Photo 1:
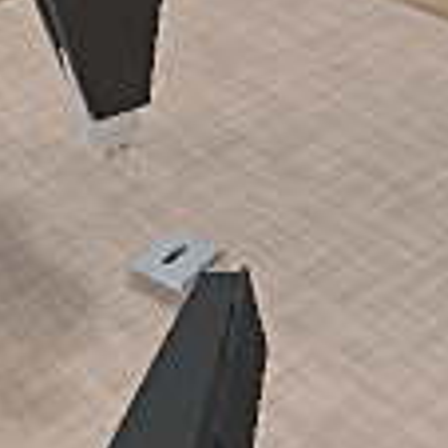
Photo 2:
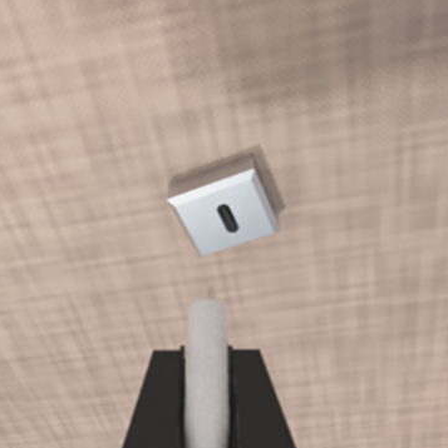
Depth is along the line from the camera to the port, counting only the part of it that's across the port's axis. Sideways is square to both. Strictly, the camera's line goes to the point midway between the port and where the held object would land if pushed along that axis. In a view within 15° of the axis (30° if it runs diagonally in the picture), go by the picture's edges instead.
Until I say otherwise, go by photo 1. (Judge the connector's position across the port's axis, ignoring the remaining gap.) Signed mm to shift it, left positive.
-10 mm

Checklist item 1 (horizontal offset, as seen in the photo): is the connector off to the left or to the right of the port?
Left

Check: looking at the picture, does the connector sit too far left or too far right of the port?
Too far left

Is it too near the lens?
Yes

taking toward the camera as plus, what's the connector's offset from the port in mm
+8 mm

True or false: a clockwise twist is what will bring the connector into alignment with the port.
False
